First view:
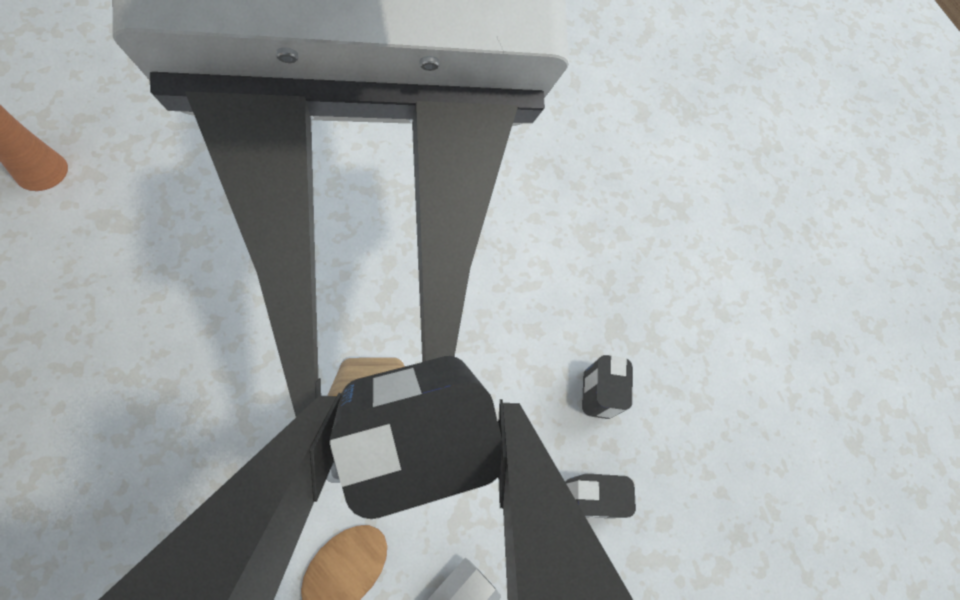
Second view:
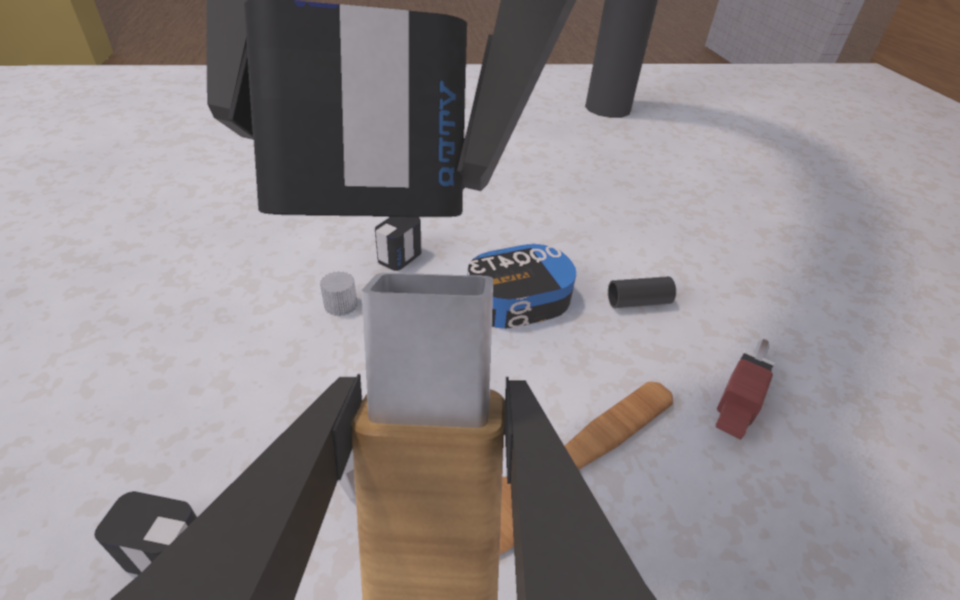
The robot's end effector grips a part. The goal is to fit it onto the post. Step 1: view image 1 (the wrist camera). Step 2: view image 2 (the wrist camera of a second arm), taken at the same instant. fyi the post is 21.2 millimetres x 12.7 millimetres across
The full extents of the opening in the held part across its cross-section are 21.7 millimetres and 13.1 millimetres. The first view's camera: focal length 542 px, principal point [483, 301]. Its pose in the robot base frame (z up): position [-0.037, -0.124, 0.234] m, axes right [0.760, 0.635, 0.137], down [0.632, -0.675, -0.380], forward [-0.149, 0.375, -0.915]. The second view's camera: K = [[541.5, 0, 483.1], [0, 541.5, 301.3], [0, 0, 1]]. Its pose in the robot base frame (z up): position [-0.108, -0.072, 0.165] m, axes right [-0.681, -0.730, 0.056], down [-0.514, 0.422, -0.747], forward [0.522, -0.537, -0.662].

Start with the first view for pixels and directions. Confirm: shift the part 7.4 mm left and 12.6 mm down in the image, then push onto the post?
No. Tilt the part's back end 4° up in the image, pivoting on its leading end. Turn it 14° clockwise, as seen from its back end. Then make that move, and slide it straight on.

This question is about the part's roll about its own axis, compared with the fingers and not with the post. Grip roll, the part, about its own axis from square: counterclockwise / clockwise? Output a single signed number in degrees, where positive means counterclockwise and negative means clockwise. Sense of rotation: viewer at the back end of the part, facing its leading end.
+15
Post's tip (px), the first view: [373, 452]
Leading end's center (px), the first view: [411, 408]
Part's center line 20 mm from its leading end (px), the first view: [418, 442]
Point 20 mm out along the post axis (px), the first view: [374, 482]
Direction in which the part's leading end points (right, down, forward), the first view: [-0.19, -0.08, 0.98]
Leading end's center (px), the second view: [364, 210]
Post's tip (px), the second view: [430, 284]
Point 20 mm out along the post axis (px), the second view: [428, 163]
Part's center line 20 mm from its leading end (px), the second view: [361, 57]
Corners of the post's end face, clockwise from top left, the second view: [377, 272], [493, 276], [490, 297], [358, 292]
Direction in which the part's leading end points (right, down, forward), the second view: [-0.03, 0.97, 0.25]
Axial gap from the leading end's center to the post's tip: 14.3 mm
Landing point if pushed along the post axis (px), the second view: [369, 306]
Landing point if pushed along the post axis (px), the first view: [406, 396]
